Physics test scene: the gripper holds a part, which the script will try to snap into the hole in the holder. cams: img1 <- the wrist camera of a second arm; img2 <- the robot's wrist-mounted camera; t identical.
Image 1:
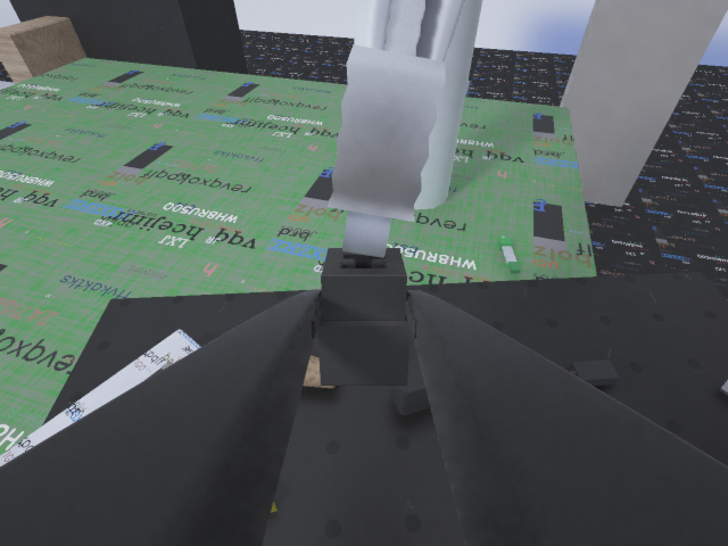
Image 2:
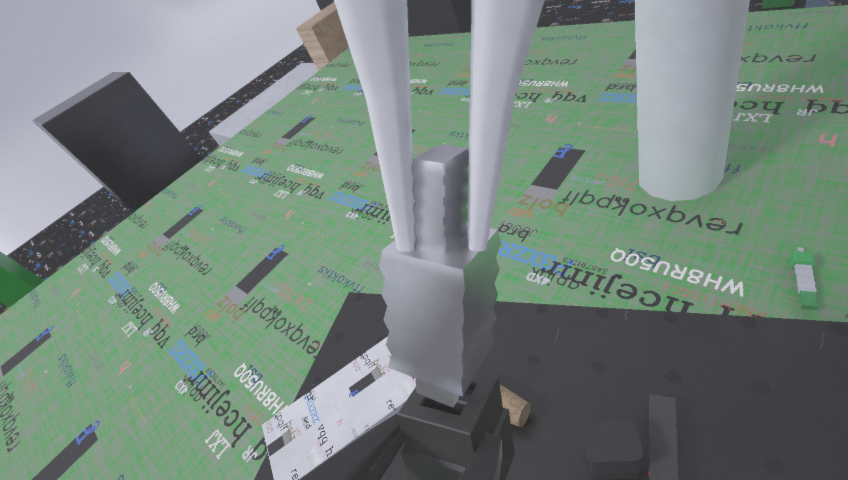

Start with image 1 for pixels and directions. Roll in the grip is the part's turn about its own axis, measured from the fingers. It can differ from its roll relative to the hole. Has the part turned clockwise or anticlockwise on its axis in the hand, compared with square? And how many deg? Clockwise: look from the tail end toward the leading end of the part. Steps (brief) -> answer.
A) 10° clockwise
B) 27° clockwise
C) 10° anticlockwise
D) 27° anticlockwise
Across its leading end, its midline runs from (344, 245) to (382, 251)
Square in the fingers, that would run from (345, 248) to (380, 248)
So it's rolled about 27° clockwise
=> B
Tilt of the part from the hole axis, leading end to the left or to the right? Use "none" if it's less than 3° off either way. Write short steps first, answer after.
Leading end at (363, 248)
50 mm back along its center line: (393, 75)
If it were straight, that would be at (363, 72)
The difference has a component of 30.6 px to the right
At about 3.69 px/mm, that's 30.6 / 3.69 = 8.3 mm
Its tail end leans asin(8.3 / 50) = 10° that way, so its leading end points to the left
=> Left
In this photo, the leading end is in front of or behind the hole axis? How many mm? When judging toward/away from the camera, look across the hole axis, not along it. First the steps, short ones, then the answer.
Image 1: leading end at (363, 248), hole at (364, 260)
Image 2: leading end at (443, 386), hole at (448, 393)
Let g be the gap along the axis, d the offset away from image 1's camera, and s the offset to the right in image 1
s ≈ -0.2 mm
In image 1 it looks 3.8 mm out along the axis: 0.94 g + 0.35 d = 3.8
In image 2 it looks -1.2 mm across the axis (right is positive): 0.54 d + 0.84 s = -1.2
Solving: g = 4.8 mm, d = -1.9 mm
=> In front, 1.9 mm
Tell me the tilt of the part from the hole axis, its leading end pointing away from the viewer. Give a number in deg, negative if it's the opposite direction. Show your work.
If it were straight, the part would be seen about 71° from end-on
It's seen about 72° from end-on
Its tail end leans 72 - 71 = 1° away from the viewer, so its leading end points toward the viewer
=> -1
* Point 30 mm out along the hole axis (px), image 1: (364, 165)
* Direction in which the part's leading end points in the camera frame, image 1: [-0.17, 0.92, 0.37]
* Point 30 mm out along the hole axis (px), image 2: (433, 318)
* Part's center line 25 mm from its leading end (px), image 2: (443, 325)
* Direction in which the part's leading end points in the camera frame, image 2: [0.03, 0.89, 0.46]
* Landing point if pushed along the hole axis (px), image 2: (445, 398)
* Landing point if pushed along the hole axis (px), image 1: (363, 262)
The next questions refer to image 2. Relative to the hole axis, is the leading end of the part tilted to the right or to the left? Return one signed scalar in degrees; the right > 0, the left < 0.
-8
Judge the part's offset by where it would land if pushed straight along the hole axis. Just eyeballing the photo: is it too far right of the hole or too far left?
It's too far left.
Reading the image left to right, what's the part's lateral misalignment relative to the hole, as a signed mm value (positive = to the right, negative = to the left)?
-1.2 mm
